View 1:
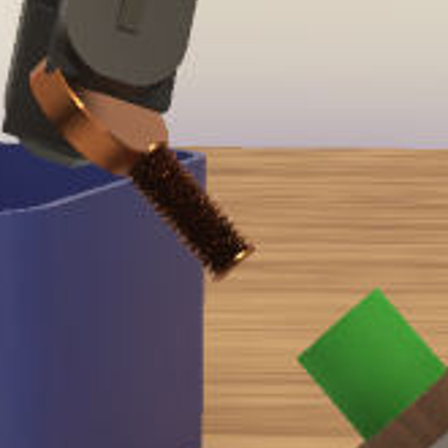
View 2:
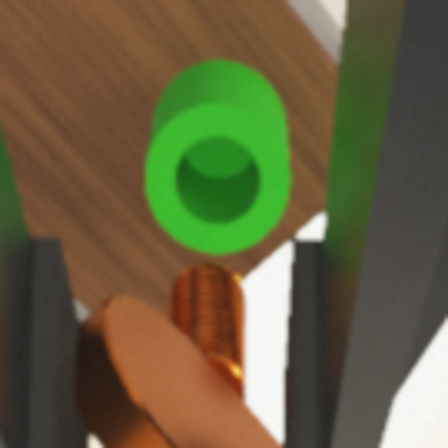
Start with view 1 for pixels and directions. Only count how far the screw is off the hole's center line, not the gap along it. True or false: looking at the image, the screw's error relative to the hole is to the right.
False
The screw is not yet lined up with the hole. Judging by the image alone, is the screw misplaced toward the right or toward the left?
Toward the left
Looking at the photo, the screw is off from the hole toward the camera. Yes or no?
Yes
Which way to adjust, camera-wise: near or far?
Far.
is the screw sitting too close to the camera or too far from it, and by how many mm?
too close to the camera, 3 mm
